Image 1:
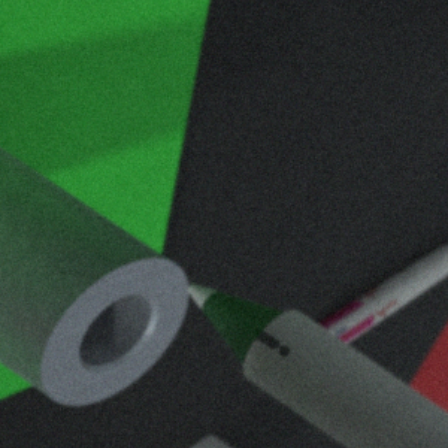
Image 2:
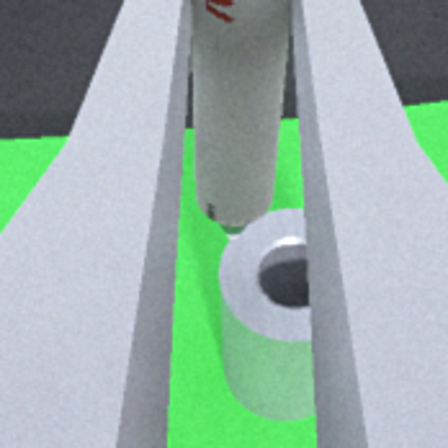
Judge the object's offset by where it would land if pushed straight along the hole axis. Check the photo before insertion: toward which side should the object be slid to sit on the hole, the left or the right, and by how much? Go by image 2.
The right, 12.4 mm

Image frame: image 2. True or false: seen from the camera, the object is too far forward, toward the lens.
False

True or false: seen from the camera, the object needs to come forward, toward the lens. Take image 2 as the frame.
True
